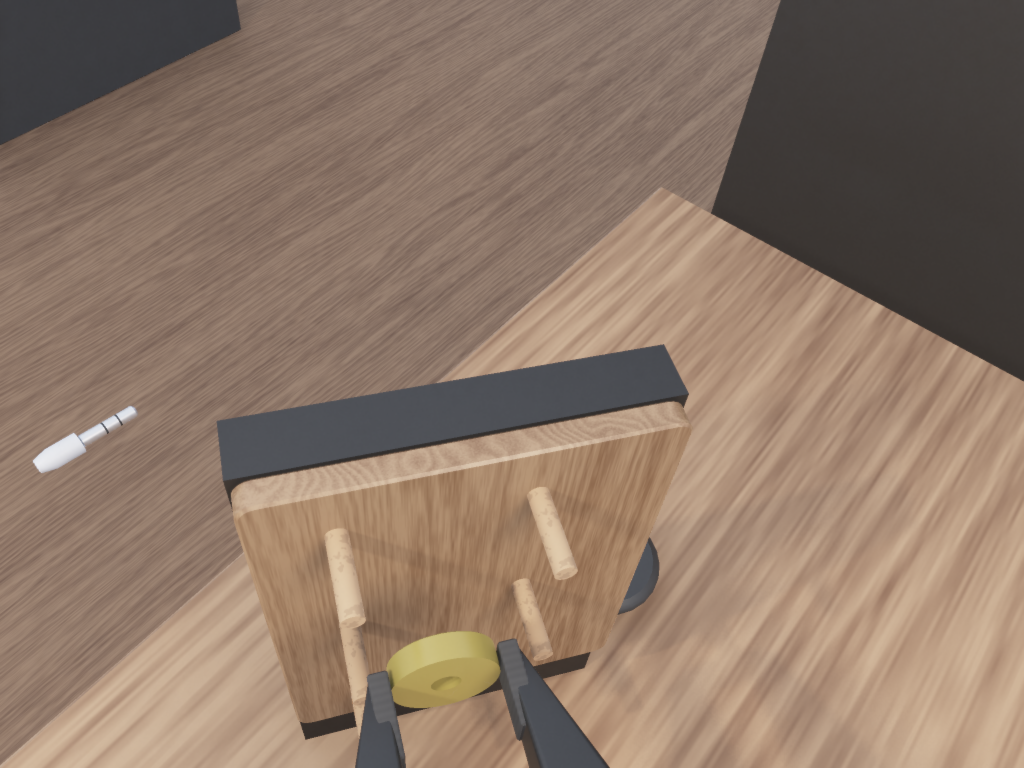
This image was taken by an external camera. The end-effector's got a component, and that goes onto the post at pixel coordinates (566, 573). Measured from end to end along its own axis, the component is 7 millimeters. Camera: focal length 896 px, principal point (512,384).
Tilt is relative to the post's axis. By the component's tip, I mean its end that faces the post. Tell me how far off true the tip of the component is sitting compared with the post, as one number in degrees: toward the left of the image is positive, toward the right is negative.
-2°
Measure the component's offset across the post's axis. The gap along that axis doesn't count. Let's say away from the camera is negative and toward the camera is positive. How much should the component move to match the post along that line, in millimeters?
+18.0 mm
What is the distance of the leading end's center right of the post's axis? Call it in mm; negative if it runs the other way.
-37.3
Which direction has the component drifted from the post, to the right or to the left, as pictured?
It has drifted to the left.
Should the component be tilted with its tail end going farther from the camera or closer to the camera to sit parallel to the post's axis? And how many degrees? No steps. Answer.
farther, 3°
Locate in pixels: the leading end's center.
(440,657)
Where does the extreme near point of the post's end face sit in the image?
(565,568)
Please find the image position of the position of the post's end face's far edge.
(566,578)
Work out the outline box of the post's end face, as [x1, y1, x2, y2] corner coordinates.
[554, 567, 577, 579]
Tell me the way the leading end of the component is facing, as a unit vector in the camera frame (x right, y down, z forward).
[-0.24, -0.74, 0.63]
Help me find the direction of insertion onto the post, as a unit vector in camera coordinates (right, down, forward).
[-0.28, -0.76, 0.58]
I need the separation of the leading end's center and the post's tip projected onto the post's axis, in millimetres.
4.1 mm
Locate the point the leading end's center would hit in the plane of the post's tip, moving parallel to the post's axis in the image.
(437,642)
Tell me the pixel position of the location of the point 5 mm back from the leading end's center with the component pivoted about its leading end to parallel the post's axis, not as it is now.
(445,675)
